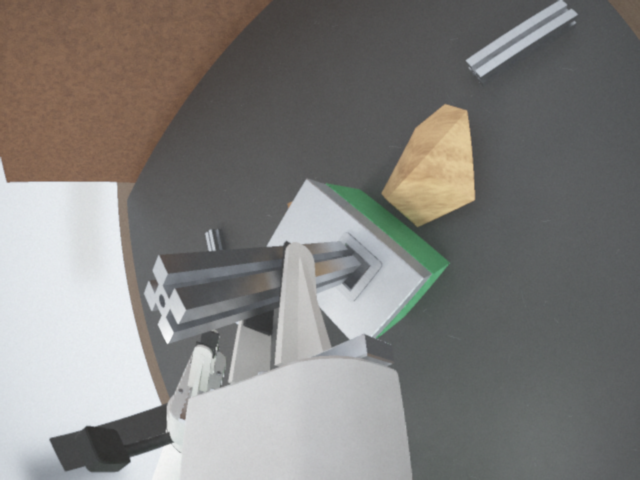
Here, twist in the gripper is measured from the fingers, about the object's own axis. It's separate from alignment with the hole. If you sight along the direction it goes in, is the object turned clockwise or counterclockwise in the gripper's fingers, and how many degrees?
Counterclockwise, 12 degrees
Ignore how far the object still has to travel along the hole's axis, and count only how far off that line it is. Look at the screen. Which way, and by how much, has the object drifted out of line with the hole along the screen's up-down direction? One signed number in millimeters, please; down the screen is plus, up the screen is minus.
-3.3 mm
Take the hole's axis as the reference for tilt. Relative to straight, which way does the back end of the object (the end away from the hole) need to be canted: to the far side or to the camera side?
Far side
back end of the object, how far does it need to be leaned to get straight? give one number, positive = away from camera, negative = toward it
+3°
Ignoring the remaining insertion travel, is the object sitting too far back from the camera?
Yes.
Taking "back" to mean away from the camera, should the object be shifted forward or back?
forward
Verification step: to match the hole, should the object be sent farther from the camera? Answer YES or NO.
NO
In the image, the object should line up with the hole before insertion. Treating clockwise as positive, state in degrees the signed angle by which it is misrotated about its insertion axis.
+7°
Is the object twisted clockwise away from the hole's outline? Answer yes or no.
Yes
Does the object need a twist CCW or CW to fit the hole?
It needs a 7° twist CCW.
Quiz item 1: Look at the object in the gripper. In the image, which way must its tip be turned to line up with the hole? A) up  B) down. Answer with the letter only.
B
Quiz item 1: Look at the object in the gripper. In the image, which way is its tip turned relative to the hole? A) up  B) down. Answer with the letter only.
A
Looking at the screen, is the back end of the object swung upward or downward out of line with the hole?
downward
